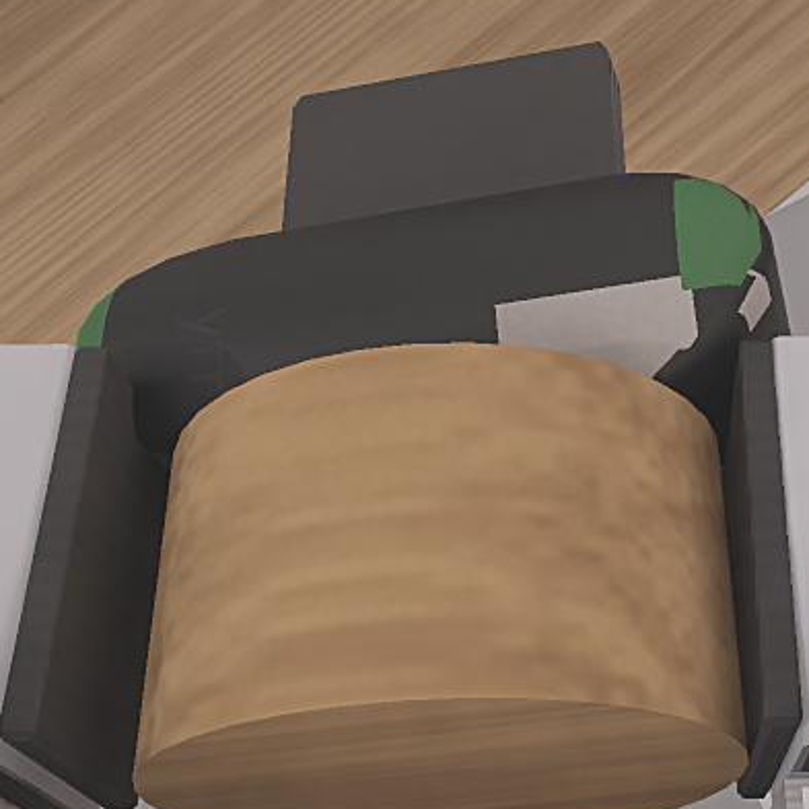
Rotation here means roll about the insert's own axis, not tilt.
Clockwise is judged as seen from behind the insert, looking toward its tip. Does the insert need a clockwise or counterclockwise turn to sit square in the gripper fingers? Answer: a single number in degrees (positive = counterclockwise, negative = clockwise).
-12.4
